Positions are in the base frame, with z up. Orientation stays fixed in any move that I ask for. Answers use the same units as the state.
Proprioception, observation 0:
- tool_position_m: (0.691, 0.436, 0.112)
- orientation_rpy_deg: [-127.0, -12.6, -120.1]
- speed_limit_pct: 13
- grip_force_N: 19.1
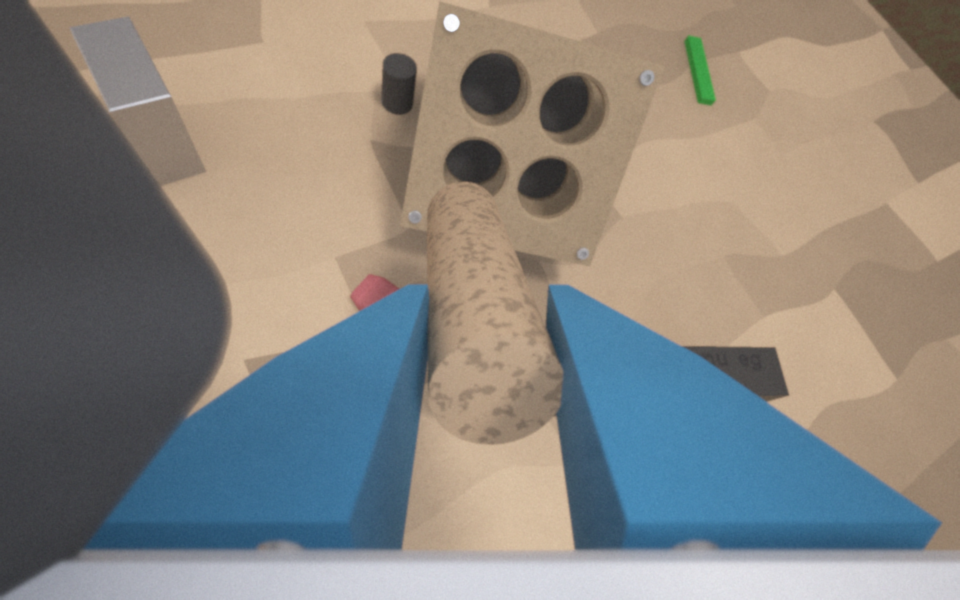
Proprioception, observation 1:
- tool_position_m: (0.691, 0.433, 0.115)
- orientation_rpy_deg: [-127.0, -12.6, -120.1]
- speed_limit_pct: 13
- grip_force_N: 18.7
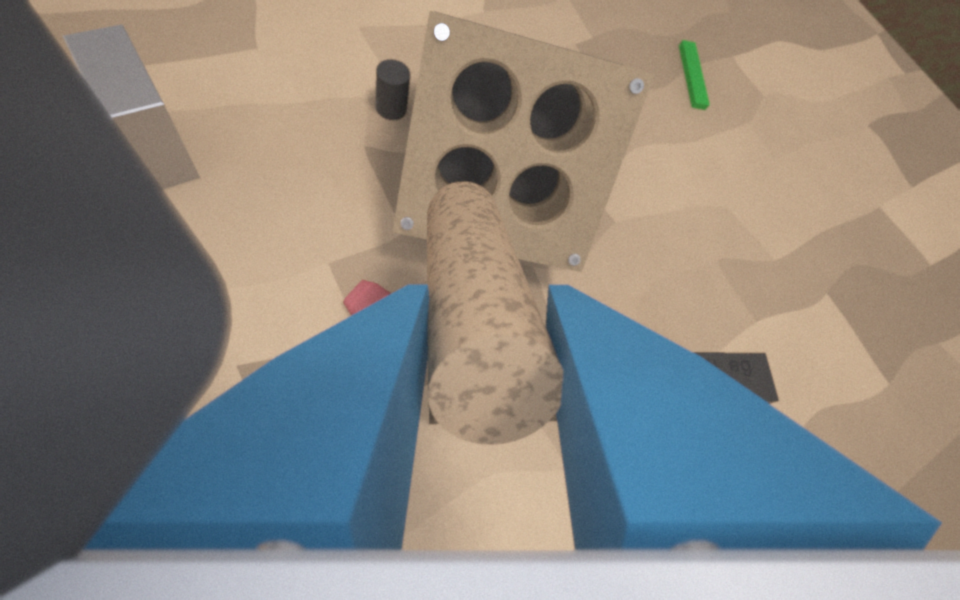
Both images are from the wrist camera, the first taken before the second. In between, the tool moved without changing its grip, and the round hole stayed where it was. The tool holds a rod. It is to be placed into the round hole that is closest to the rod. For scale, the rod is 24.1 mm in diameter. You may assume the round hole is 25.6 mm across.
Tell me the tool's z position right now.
0.115
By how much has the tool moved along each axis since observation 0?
(0.000, -0.003, 0.003)
